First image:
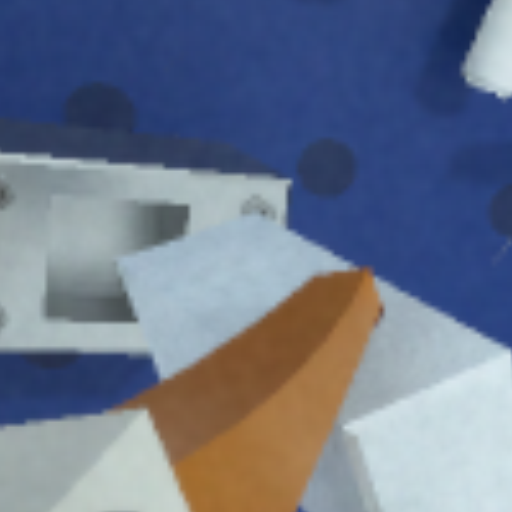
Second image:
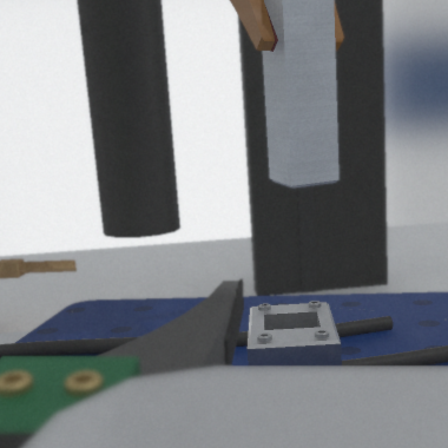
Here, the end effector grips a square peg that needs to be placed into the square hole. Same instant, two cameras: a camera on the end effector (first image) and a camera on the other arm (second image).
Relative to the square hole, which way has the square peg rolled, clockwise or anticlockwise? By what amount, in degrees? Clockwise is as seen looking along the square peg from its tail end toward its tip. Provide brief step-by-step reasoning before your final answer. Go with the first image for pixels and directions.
Across its tip, its midline runs from (145, 320) to (266, 276)
Matched to the square hole, that would run from (141, 296) to (268, 298)
So it's rolled about 23° anticlockwise
Answer: 23° anticlockwise
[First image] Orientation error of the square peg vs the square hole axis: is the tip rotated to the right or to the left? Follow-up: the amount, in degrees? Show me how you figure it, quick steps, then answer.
Tip at (207, 297)
50 mm back along its center line: (391, 426)
If it were straight, that would be at (355, 426)
The difference has a component of 36.1 px to the right
At about 10.38 px/mm, that's 36.1 / 10.38 = 3.5 mm
Its tail end leans asin(3.5 / 50) = 4° that way, so its tip points to the left
Answer: 4° left
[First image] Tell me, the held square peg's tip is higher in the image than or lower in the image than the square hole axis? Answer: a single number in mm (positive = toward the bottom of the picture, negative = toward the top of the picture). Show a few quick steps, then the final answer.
Tip at (207, 297), square hole at (117, 261)
Gap along the axis ≈ 46.9 mm
Pushed straight in, it lands at (117, 219)
Its miss has a component of 41.6 px toward the top of the picture
Scale that way ≈ 6.63 px/mm
Offset = 41.6 / 6.63 = 6.3 mm
Answer: -6.3
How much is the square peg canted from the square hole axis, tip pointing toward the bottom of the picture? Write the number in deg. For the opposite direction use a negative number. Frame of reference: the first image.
-1
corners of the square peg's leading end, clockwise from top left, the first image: (123, 262), (247, 220), (284, 329), (166, 375)
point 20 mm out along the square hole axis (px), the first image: (151, 294)
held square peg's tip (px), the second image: (303, 182)
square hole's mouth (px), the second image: (291, 320)
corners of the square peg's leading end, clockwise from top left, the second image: (273, 181), (314, 176), (335, 182), (292, 188)
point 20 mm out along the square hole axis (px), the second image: (288, 263)
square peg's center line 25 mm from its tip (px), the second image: (300, 103)
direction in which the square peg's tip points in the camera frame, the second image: [0.04, 0.95, 0.31]
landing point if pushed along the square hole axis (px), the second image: (309, 319)
